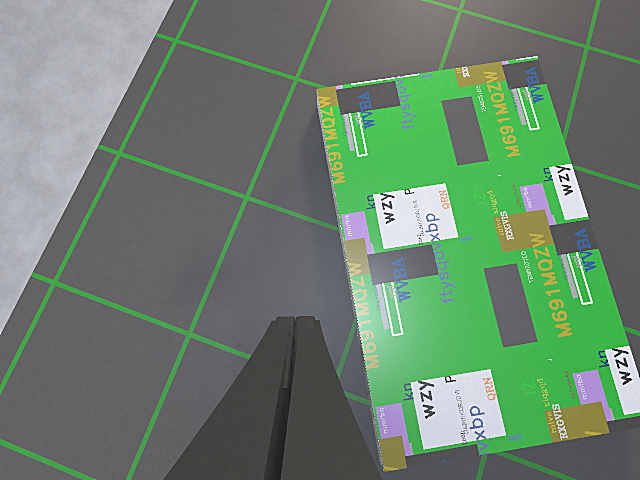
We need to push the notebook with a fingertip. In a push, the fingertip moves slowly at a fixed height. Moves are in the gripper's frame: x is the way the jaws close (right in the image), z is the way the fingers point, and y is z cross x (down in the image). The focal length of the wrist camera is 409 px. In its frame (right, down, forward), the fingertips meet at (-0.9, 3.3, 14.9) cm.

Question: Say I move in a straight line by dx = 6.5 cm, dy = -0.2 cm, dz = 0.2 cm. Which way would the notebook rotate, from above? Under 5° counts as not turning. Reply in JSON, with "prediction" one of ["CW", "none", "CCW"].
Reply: {"prediction": "CCW"}

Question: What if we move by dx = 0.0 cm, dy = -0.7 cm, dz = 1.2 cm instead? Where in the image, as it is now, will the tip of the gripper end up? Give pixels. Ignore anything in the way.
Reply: (298, 297)

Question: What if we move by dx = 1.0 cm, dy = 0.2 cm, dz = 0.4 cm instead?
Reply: (322, 328)

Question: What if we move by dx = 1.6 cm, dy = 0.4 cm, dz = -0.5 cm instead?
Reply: (340, 347)
